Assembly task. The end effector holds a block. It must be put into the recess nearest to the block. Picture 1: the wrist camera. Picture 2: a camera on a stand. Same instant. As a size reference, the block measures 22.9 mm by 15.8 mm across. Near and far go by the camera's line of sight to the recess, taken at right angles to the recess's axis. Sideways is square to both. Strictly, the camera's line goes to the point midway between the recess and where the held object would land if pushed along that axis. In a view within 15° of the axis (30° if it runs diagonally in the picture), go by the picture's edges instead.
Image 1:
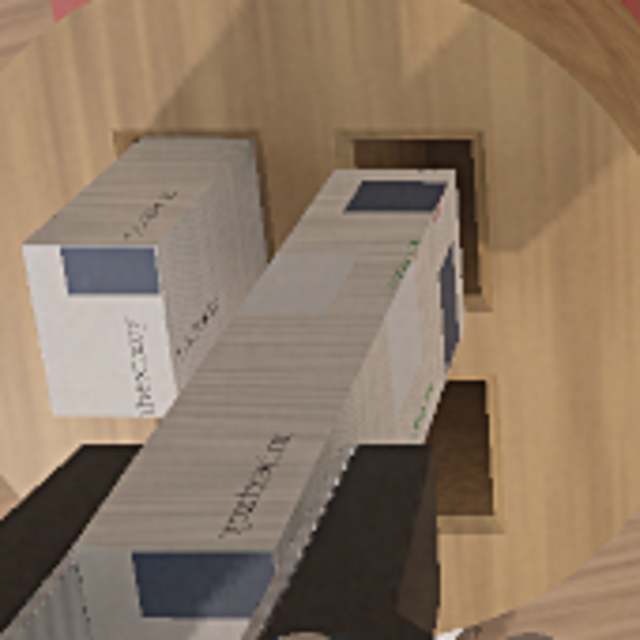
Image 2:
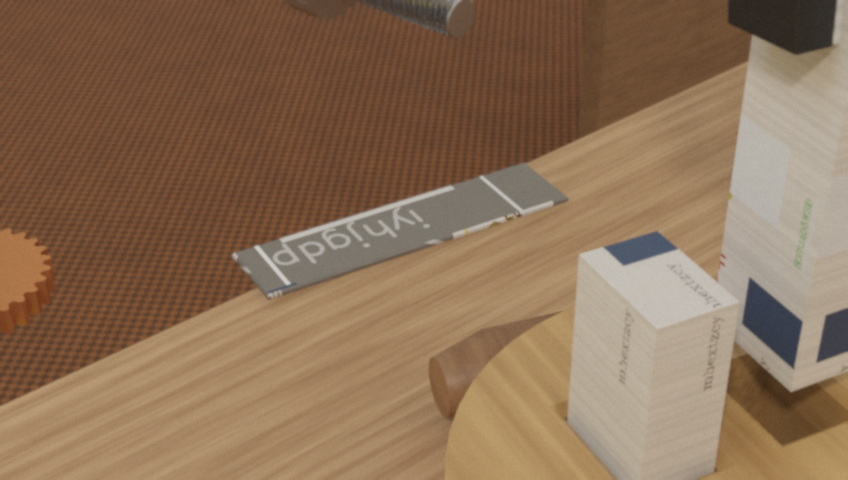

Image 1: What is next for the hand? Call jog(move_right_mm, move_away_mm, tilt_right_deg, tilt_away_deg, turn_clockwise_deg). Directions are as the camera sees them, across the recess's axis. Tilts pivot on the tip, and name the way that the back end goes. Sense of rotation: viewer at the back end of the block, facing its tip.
jog(0.2, 0.3, 0, 0, 0)
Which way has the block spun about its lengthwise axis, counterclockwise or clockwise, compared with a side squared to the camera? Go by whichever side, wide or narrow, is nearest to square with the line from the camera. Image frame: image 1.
Counterclockwise
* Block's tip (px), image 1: (402, 247)
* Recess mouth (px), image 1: (415, 223)
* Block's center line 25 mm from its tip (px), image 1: (360, 332)
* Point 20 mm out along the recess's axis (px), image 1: (385, 283)
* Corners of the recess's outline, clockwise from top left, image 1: (349, 143), (470, 144), (479, 300), (363, 300)
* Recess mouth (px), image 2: (778, 384)
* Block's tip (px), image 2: (784, 343)
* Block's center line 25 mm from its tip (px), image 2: (805, 228)
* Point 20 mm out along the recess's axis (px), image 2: (794, 297)
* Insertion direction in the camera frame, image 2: [0.01, 0.83, 0.56]
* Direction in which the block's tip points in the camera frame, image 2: [0.00, 0.83, 0.56]
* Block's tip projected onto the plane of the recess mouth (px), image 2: (777, 383)
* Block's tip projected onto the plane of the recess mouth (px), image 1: (415, 221)
